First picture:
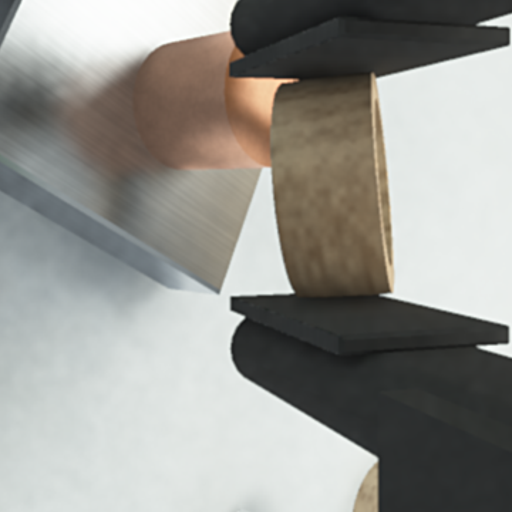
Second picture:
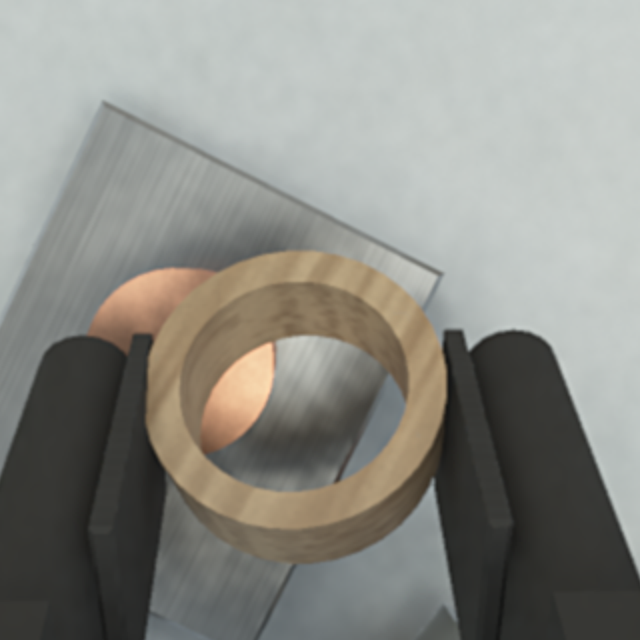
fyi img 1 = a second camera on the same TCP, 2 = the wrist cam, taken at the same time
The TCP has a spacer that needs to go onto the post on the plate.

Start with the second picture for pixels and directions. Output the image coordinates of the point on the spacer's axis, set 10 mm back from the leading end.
(296, 395)
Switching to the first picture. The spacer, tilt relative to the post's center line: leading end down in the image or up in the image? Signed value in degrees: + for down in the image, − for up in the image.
3
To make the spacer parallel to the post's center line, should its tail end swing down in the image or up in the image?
Down
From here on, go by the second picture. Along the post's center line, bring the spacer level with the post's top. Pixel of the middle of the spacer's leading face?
(303, 419)
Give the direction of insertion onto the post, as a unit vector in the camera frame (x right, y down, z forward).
[-0.02, -0.11, 0.99]
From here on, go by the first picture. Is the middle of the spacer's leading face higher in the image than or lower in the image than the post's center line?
Lower
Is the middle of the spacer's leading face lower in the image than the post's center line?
Yes
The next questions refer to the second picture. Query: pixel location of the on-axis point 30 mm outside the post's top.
(146, 388)
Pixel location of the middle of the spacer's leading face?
(304, 430)
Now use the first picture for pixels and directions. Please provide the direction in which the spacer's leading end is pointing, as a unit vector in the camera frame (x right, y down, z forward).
[-0.95, 0.08, 0.30]
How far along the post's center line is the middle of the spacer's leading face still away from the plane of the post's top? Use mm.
9 mm
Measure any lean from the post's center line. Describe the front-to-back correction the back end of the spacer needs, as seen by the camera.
Leaning toward the camera
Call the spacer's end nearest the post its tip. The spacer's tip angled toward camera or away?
toward
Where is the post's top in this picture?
(273, 96)
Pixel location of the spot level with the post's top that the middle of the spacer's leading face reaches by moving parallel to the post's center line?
(244, 190)
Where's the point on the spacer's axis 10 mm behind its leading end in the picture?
(359, 184)
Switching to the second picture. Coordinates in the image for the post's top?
(178, 364)
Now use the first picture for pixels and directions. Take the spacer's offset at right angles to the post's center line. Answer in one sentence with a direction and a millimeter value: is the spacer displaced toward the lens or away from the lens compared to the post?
It is displaced 8 mm toward the lens.
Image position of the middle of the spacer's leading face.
(291, 190)
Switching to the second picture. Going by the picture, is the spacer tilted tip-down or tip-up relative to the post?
tip-down
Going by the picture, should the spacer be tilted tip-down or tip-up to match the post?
tip-up
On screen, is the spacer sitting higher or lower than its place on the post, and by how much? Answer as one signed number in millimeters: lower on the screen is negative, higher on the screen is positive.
-7 mm
